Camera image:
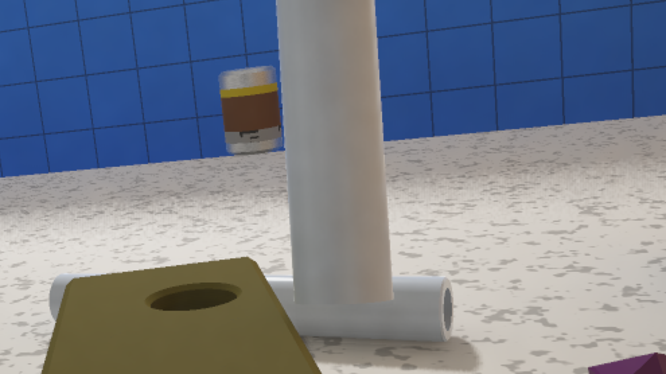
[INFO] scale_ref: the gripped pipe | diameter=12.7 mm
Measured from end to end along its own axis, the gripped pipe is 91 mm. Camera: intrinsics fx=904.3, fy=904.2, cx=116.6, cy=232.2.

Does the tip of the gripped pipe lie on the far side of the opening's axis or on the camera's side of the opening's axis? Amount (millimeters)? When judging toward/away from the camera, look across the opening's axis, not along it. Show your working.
Lower end at [343, 300], opening at [192, 296]
Gap along the axis ≈ 1.6 mm
Pushed straight in, it lands at [344, 312]
Its miss has a component of 29.6 px towards the camera
Scale that way ≈ 2.02 px/mm
Offset = 29.6 / 2.02 = 14.7 mm
Answer: 14.7 mm to the camera's side

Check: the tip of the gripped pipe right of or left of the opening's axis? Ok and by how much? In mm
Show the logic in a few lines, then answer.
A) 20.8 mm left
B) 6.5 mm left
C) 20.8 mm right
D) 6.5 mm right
Lower end at [343, 300], opening at [192, 296]
Gap along the axis ≈ 1.6 mm
Pushed straight in, it lands at [344, 312]
Its miss has a component of 148.3 px right
Scale that way ≈ 7.12 px/mm
Offset = 148.3 / 7.12 = 20.8 mm
Answer: C

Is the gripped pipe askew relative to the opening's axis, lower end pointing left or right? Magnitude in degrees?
2° left

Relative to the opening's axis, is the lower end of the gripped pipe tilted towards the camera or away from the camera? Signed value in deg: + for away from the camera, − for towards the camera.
-13

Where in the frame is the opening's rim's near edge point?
[190, 308]

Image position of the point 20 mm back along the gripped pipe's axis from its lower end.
[334, 150]

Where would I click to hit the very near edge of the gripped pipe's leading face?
[348, 304]

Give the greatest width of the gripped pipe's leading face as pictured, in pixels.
99

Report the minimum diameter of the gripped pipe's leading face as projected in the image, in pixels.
7

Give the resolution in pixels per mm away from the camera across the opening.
1.9

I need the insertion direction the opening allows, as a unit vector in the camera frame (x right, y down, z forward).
[0.13, 0.97, 0.19]

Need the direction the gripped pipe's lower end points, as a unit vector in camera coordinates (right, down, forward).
[0.06, 1.00, -0.02]

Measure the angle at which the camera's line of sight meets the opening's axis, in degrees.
74

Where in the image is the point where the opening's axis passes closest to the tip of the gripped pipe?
[191, 286]
